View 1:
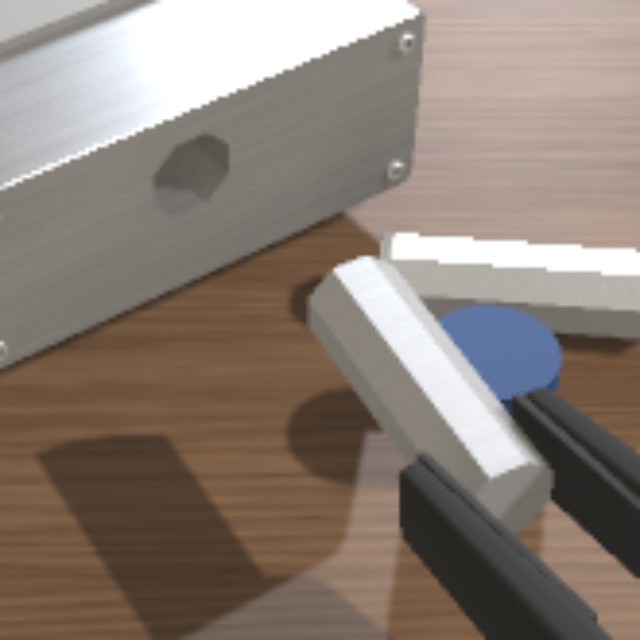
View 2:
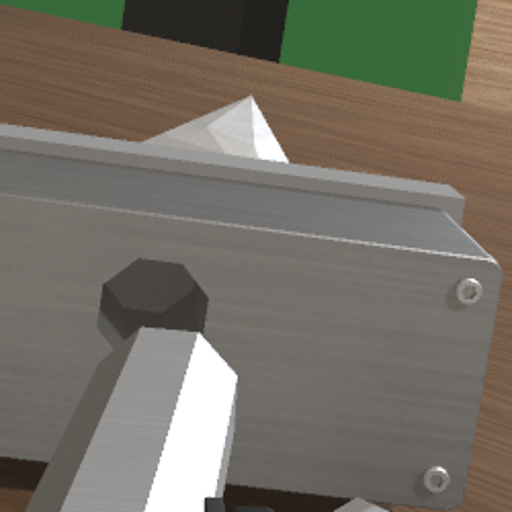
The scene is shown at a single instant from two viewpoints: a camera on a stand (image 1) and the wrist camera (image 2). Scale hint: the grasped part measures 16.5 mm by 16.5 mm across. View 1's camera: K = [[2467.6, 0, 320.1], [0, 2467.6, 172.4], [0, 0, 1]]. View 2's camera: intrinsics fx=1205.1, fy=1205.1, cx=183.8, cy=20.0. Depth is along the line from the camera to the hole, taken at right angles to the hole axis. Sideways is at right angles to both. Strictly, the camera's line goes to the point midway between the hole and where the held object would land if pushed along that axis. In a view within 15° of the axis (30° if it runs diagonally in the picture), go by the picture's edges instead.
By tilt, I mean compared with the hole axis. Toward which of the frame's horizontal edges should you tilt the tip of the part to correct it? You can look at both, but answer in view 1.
Toward the bottom edge

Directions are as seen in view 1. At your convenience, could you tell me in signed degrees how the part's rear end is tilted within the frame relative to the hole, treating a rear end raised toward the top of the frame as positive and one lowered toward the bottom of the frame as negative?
-9°

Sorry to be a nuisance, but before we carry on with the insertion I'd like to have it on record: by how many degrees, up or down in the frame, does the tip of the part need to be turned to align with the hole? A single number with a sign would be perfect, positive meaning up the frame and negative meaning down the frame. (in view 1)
-9°

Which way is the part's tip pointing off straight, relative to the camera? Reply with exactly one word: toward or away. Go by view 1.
away

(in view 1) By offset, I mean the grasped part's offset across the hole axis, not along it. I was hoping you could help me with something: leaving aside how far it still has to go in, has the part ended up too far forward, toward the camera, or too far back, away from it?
forward

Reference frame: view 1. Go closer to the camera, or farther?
Farther.

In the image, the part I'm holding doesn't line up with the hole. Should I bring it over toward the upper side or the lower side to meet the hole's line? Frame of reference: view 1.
lower

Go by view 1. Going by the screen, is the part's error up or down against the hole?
The error is up on the screen.
